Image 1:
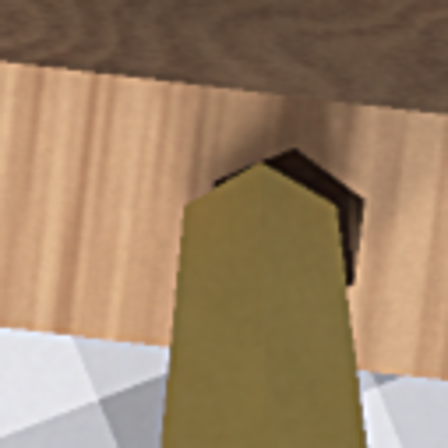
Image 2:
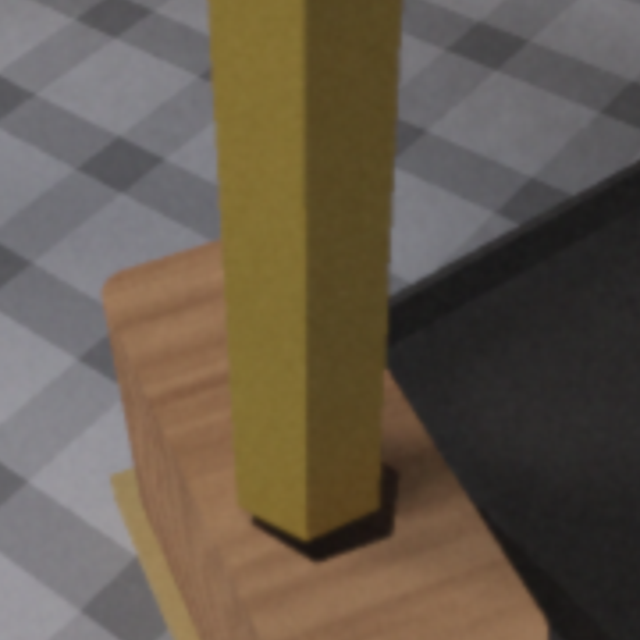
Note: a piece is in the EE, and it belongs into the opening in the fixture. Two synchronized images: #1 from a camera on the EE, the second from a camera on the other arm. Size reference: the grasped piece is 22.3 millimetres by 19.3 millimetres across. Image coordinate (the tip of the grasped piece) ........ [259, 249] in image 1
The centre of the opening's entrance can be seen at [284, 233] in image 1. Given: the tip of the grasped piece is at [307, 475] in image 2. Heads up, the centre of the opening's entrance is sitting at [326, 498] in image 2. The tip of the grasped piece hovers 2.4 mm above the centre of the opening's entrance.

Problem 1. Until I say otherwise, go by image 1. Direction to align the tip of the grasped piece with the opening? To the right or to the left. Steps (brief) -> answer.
Tip at [259, 249], opening at [284, 233]
Gap along the axis ≈ 2.4 mm
Pushed straight in, it lands at [259, 241]
Its miss has a component of 24.3 px to the left
Scale that way ≈ 7.78 px/mm
Offset = 24.3 / 7.78 = 3.1 mm
Final answer: Right
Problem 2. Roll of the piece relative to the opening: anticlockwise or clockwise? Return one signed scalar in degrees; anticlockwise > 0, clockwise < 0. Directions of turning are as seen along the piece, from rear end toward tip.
6
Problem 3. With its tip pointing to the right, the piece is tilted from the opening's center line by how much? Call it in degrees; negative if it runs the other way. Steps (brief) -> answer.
Tip at [259, 249]
30 mm back along its center line: [261, 366]
If it were straight, that would be at [254, 374]
The difference has a component of 6.8 px to the right
At about 9.2 px/mm, that's 6.8 / 9.2 = 0.7 mm
Its rear end leans asin(0.7 / 30) = 1° that way, so its tip points to the left
Final answer: -1
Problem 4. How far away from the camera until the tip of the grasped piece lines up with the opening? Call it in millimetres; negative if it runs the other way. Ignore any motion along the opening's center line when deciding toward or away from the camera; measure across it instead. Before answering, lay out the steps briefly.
Image 1: tip at [259, 249], opening at [284, 233]
Image 2: tip at [307, 475], opening at [326, 498]
Let g be the gap along the axis, d the offset away from image 1's camera, and s the offset to the right in image 1
s ≈ -3.1 mm
In image 1 it looks 1.9 mm out along the axis: 0.41 g + 0.91 d + 0.02 s = 1.9
In image 2 it looks 3.3 mm out along the axis: 0.61 g - 0.35 d - 0.71 s = 3.3
Solving: g = 2.4 mm, d = 1.1 mm
Final answer: -1.1
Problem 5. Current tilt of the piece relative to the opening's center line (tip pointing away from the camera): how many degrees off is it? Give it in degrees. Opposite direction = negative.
2
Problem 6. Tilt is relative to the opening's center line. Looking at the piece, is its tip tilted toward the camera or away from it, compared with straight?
away
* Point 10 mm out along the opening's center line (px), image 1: [284, 269]
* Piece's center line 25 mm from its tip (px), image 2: [307, 353]
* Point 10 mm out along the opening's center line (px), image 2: [323, 452]
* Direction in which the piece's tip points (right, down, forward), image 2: [0.04, 0.70, 0.72]
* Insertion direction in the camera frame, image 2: [0.08, 0.70, 0.71]
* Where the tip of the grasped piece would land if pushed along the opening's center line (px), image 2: [308, 485]
